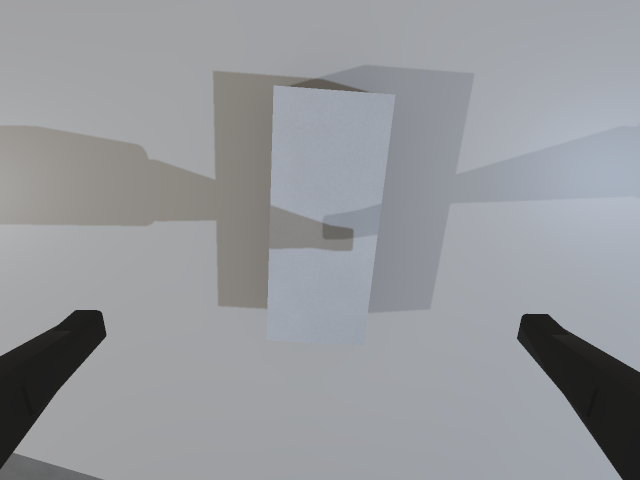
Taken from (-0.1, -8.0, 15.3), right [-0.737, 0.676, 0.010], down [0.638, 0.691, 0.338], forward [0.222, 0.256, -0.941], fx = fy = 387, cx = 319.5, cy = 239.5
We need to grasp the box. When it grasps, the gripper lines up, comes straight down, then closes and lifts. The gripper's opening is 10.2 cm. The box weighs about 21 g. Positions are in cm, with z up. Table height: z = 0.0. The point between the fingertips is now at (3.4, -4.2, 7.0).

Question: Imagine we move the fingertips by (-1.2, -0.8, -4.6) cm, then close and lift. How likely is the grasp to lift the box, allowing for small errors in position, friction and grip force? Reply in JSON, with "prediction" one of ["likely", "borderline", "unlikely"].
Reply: {"prediction": "borderline"}

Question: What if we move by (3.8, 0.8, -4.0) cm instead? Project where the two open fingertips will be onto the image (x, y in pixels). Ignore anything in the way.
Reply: (116, 338) and (391, 340)

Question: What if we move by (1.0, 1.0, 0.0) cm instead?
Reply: (113, 370) and (507, 372)

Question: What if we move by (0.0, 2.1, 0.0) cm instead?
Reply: (170, 374) and (561, 376)
